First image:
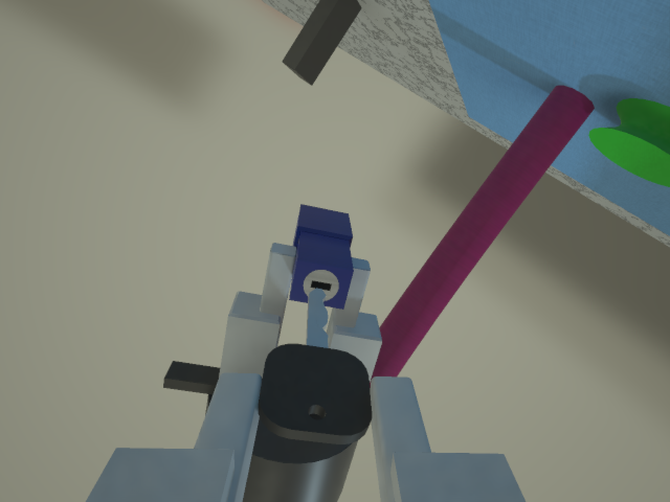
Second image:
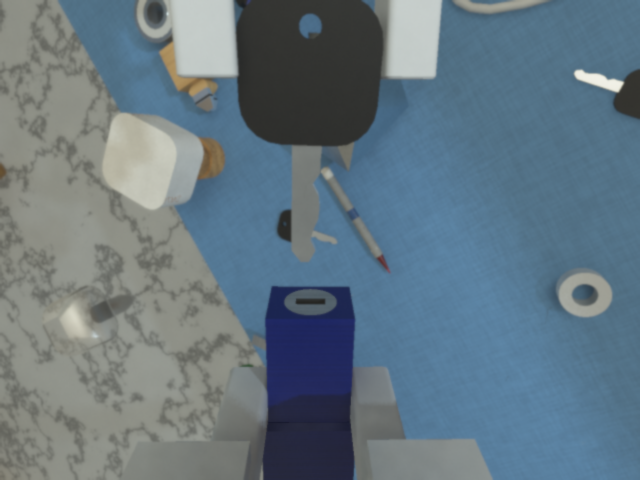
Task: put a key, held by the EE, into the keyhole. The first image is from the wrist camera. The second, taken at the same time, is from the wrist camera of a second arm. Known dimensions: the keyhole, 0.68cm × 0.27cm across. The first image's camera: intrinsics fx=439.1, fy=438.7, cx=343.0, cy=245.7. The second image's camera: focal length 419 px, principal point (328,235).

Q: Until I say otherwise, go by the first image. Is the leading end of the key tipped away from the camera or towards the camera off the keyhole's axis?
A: towards

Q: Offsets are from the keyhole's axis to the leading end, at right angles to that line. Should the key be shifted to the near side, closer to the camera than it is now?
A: No

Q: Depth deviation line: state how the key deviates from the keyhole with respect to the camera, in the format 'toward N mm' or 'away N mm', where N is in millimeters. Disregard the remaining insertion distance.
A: toward 2.9 mm

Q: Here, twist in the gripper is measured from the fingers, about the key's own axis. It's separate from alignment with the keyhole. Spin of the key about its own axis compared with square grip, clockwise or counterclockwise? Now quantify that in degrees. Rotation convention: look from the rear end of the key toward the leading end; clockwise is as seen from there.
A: clockwise, 10°

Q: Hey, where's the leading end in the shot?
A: (318,291)

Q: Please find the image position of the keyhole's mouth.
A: (321,285)

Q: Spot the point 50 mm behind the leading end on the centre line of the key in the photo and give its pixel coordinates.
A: (315,425)

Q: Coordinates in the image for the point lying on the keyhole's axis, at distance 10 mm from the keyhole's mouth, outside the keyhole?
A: (321,300)

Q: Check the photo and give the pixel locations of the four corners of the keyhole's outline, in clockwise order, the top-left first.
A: (312,280), (331,283), (330,290), (310,287)

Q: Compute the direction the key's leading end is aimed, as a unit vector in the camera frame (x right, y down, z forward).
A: [-0.04, -0.50, 0.87]

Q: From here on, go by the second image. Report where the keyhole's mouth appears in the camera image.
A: (310,301)

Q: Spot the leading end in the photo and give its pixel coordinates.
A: (304,259)

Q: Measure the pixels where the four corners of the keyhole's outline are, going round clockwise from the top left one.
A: (295,298), (325,298), (325,304), (295,304)

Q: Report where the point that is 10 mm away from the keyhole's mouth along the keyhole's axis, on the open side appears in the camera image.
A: (311,261)

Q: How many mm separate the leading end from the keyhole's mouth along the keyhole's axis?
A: 9.3 mm

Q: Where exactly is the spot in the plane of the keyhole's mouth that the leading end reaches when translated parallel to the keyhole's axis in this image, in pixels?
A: (304,295)

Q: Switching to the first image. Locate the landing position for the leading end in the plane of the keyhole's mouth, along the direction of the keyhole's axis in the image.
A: (318,278)

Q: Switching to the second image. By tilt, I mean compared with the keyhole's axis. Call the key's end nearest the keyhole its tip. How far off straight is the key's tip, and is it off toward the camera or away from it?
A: 8°, away from the camera

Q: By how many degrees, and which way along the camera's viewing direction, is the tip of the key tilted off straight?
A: 8° away from the camera
